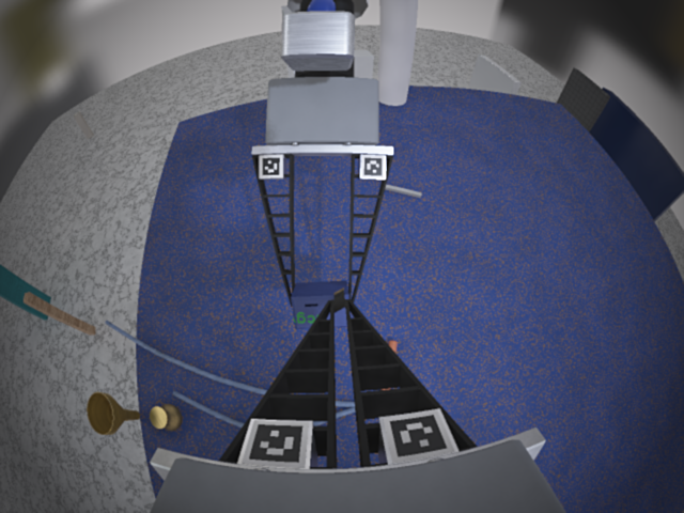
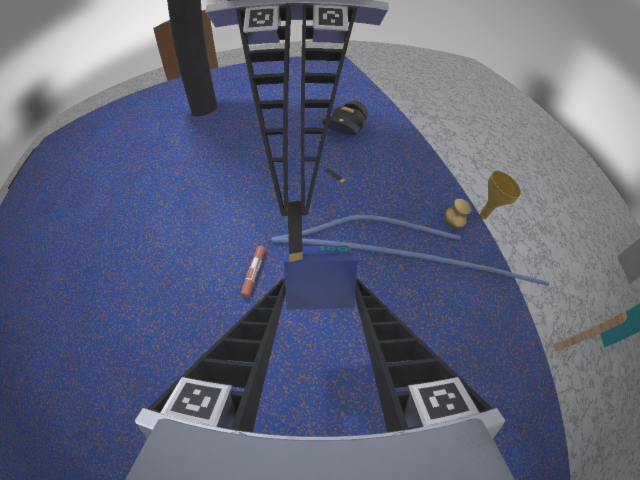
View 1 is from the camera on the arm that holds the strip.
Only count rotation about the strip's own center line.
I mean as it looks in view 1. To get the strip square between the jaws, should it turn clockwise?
yes
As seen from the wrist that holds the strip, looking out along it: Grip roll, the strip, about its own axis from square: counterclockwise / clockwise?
counterclockwise
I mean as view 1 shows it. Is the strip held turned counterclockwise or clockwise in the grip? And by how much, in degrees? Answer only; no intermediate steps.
28° counterclockwise
